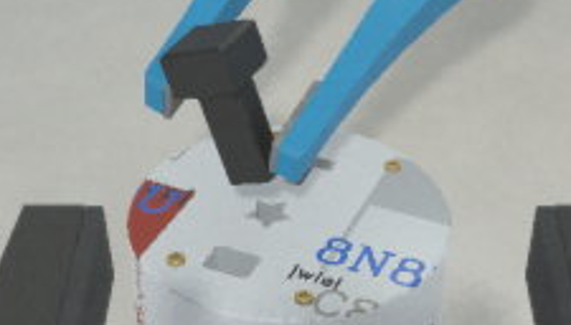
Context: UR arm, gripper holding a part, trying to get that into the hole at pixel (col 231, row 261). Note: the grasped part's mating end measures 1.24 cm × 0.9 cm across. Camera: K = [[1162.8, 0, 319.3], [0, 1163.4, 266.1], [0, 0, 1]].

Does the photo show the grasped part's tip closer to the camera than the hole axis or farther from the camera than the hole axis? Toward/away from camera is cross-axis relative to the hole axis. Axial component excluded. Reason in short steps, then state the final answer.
Leading end at (257, 174), hole at (231, 261)
Gap along the axis ≈ 17.4 mm
Pushed straight in, it lands at (258, 230)
Its miss has a component of 30.1 px farther from the camera
Scale that way ≈ 2.48 px/mm
Offset = 30.1 / 2.48 = 12.1 mm
Final answer: farther
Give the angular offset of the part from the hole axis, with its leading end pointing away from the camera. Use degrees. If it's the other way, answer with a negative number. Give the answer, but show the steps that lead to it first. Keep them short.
If it were straight, the part would be seen about 55° from end-on
It's seen about 66° from end-on
Its top leans 66 - 55 = 11° farther from the camera, so its leading end points closer to the camera
Final answer: -11
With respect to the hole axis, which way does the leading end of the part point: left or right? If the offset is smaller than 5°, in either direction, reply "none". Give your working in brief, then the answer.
Leading end at (257, 174)
30 mm back along its center line: (216, 64)
If it were straight, that would be at (255, 68)
The difference has a component of 38.7 px left
At about 4.31 px/mm, that's 38.7 / 4.31 = 9.0 mm
Its top leans asin(9.0 / 30) = 17° that way, so its leading end points right
Final answer: right
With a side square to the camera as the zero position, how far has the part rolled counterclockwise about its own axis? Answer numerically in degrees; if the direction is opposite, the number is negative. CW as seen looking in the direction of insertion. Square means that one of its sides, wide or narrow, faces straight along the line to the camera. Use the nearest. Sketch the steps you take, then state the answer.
Across its leading end, its midline runs from (236, 176) to (278, 173)
Square to the camera, that would run from (233, 183) to (280, 166)
So it's rolled about 36° clockwise
Final answer: -36
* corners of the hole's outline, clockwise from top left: (217, 243), (263, 257), (246, 279), (200, 265)
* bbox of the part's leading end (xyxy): [227, 164, 286, 185]
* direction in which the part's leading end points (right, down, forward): [0.29, 0.82, 0.49]
